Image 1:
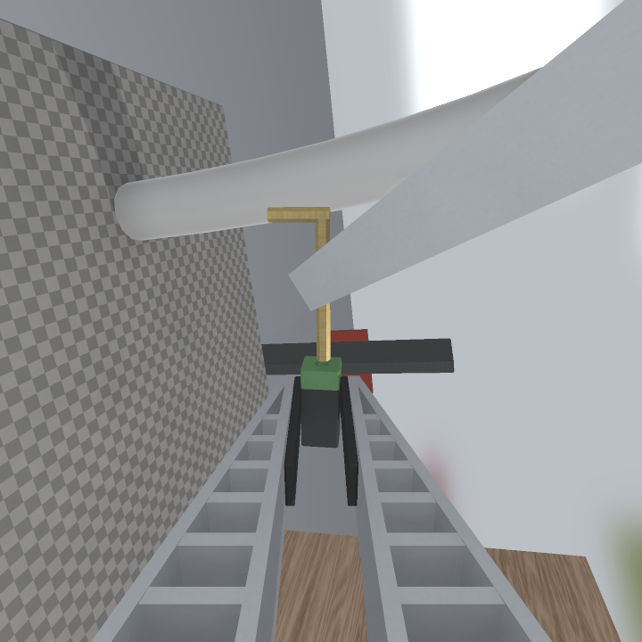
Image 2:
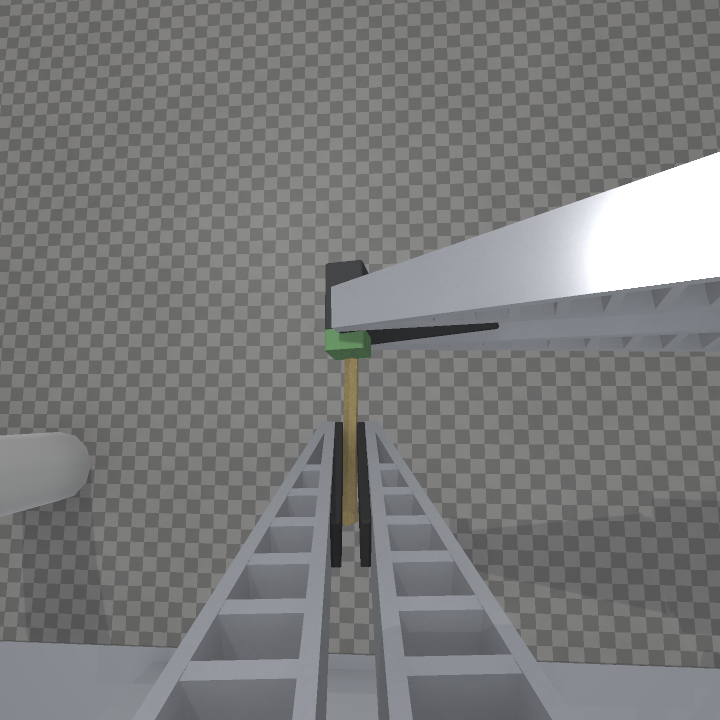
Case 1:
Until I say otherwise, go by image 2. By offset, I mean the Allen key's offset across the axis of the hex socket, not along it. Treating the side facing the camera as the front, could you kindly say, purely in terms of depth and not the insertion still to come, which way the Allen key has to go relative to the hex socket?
Toward the back
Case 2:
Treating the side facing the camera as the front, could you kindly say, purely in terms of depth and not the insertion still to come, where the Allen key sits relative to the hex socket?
In front of it
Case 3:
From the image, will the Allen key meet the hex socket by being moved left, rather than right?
Yes
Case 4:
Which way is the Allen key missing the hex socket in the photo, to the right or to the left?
It's missing it to the right.
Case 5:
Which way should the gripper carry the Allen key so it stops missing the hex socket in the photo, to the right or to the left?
It should carry it to the left.
